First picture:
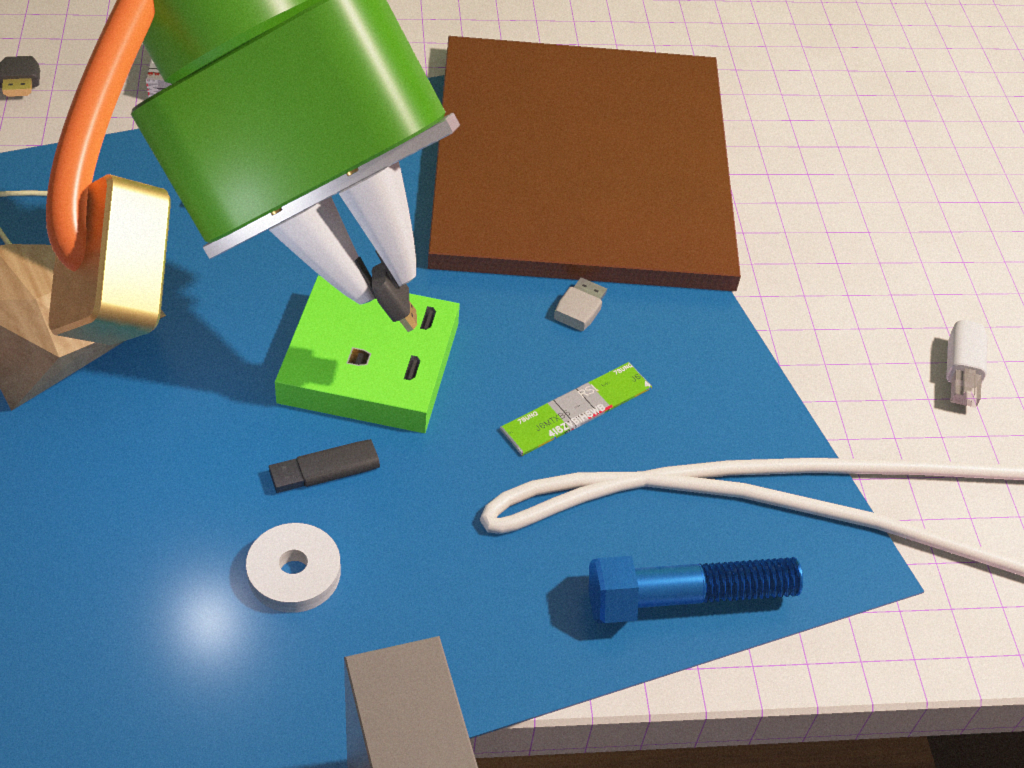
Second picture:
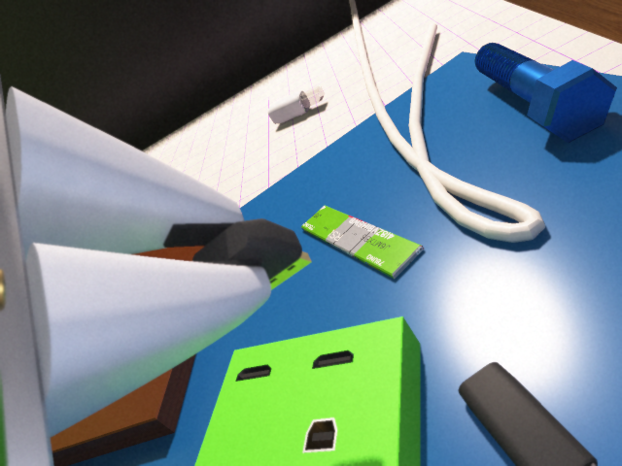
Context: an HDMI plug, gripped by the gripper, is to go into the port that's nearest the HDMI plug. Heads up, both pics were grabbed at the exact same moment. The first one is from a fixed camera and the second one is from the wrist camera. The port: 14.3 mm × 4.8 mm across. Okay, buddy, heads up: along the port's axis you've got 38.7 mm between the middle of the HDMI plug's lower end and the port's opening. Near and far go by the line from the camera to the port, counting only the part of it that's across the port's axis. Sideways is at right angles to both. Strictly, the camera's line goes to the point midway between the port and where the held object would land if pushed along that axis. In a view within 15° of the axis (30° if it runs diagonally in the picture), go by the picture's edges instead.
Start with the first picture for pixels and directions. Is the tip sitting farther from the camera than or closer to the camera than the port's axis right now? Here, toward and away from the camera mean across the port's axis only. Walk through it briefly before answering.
The first picture: tip at (412, 320), port at (412, 368)
The second picture: tip at (288, 269), port at (333, 359)
Let g be the gap along the axis, d the offset away from the first picture's camera, and s the offset to the right in the first picture
s ≈ -0.8 mm
In the first picture it looks 19.7 mm out along the axis: 0.65 g + 0.76 d = 19.7
In the second picture it looks 5.9 mm across the axis (right is positive): -0.88 d + 0.47 s = 5.9
Solving: g = 38.6 mm, d = -7.1 mm
=> closer
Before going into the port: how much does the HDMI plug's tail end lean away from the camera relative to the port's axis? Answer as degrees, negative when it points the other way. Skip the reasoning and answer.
9
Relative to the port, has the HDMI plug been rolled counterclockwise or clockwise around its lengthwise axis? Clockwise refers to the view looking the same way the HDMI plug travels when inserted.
counterclockwise
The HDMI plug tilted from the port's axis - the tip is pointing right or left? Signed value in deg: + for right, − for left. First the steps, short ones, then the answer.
Tip at (412, 320)
20 mm back along its center line: (387, 286)
If it were straight, that would be at (413, 286)
The difference has a component of 26.7 px left
At about 2.5 px/mm, that's 26.7 / 2.5 = 10.7 mm
Its tail end leans asin(10.7 / 20) = 32° that way, so its tip points right
=> 32
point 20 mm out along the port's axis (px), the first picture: (413, 337)
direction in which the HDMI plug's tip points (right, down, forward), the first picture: [0.47, 0.65, 0.60]
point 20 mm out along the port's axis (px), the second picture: (300, 320)
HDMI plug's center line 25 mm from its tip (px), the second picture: (223, 251)
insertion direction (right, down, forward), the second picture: [0.48, 0.70, 0.52]
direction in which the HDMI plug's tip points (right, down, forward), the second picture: [0.51, 0.22, 0.83]
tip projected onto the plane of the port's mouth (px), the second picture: (353, 353)
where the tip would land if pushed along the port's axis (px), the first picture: (410, 380)
